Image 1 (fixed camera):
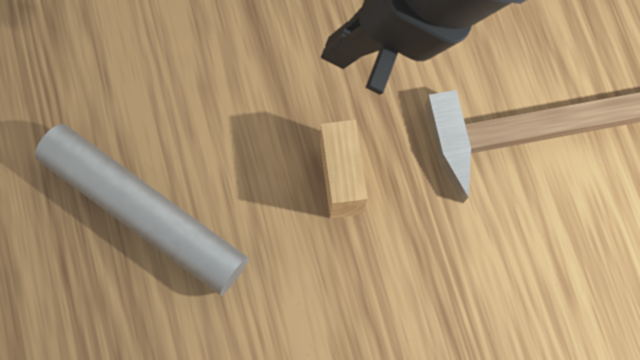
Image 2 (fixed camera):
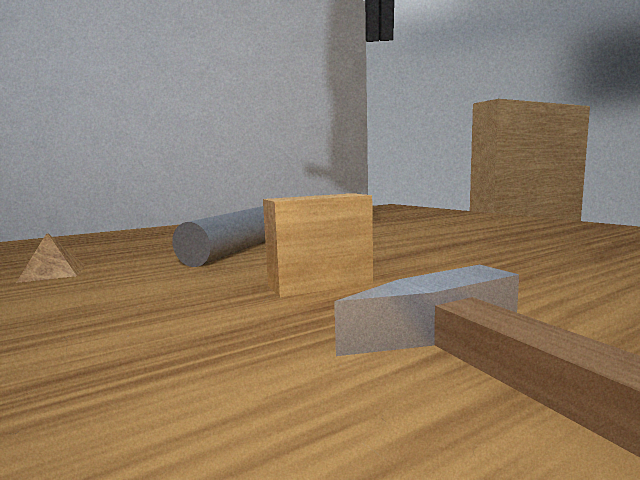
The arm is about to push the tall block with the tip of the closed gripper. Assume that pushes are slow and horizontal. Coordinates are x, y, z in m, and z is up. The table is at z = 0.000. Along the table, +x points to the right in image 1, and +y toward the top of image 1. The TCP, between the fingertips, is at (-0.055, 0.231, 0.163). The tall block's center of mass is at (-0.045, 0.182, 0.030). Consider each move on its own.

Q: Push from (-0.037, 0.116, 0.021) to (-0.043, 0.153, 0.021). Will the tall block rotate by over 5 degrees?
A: No.

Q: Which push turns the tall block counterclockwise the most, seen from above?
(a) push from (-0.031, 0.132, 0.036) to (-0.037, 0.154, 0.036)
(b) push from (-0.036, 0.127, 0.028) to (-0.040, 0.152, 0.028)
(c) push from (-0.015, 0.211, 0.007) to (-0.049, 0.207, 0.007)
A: (c)
